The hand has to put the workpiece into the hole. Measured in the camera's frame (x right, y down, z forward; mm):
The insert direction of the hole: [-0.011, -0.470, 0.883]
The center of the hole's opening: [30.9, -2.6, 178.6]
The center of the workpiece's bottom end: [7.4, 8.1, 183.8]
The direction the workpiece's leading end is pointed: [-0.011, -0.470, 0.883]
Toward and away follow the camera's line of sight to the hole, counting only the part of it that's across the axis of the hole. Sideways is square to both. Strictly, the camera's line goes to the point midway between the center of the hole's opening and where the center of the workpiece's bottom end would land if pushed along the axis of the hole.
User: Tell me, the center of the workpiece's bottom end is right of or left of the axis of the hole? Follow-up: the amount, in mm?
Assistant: 25.6 mm left
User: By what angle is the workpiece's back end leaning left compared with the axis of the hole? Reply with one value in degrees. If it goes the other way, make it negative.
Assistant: 0
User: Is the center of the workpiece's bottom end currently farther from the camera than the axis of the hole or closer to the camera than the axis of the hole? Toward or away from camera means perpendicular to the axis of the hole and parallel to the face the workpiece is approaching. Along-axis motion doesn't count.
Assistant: Farther
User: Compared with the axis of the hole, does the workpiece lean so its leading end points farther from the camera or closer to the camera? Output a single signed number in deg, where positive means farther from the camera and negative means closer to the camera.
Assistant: 0
